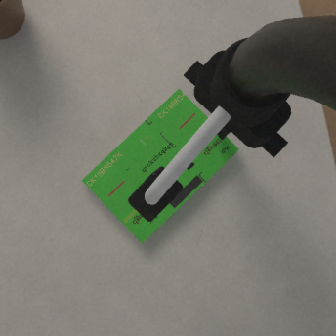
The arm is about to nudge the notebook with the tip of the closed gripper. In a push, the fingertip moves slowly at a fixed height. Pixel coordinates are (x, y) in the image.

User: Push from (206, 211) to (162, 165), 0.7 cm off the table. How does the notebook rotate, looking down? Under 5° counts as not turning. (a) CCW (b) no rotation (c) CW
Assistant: b
